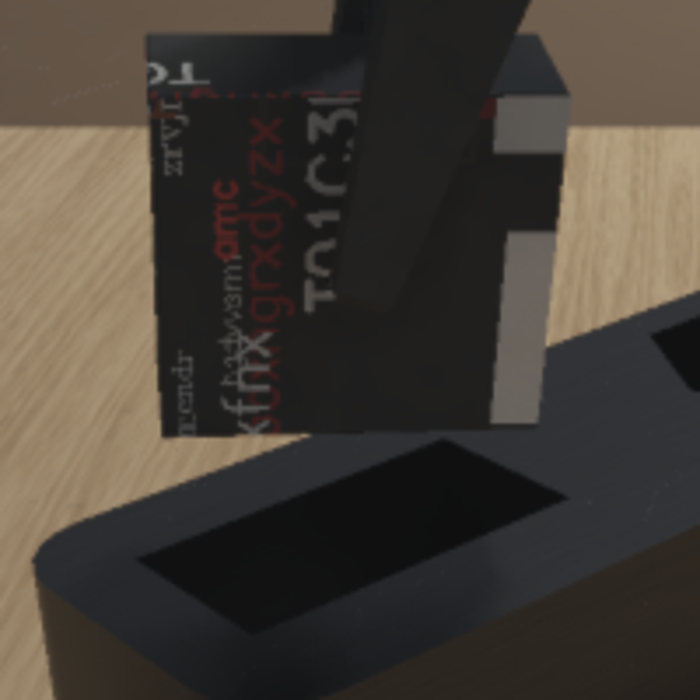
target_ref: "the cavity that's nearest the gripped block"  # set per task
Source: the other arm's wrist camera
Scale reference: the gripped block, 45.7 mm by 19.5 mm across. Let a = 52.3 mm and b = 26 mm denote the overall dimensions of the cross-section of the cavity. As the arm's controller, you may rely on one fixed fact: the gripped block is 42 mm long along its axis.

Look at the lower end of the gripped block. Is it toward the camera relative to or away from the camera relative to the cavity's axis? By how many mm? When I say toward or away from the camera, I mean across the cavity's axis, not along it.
0.8 mm toward

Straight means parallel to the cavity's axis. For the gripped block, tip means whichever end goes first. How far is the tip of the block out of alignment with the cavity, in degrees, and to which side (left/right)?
5 degrees, left

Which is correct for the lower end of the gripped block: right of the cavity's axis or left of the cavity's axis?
left

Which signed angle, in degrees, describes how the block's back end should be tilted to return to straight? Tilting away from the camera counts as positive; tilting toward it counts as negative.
+6°

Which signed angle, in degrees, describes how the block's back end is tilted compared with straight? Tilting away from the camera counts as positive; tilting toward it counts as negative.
-6°

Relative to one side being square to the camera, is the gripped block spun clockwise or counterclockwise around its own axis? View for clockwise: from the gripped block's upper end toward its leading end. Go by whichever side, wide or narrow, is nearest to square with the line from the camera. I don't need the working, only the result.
counterclockwise

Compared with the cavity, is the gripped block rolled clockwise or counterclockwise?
clockwise

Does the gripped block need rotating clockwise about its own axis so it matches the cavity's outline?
no

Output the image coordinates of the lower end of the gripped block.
[342, 394]

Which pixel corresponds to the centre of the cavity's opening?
[356, 527]

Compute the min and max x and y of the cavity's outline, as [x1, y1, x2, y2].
[134, 437, 571, 636]

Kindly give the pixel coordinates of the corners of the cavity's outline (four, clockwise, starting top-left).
[134, 559], [444, 437], [571, 498], [252, 636]

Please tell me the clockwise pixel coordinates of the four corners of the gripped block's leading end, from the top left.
[156, 361], [508, 353], [536, 429], [161, 439]

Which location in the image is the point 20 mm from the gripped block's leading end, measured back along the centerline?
[347, 246]

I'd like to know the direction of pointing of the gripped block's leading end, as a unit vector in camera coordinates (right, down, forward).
[-0.04, 0.79, 0.61]

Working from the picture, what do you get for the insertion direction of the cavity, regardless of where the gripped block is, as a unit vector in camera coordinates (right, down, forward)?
[0.04, 0.85, 0.53]

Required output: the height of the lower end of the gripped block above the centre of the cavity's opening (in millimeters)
19.3

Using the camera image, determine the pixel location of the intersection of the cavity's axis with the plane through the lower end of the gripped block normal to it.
[349, 391]

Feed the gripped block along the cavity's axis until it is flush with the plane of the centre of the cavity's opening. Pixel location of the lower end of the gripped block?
[350, 531]

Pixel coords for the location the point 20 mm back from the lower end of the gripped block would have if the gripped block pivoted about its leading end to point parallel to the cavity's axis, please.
[333, 240]

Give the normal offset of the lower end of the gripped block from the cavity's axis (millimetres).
1.2
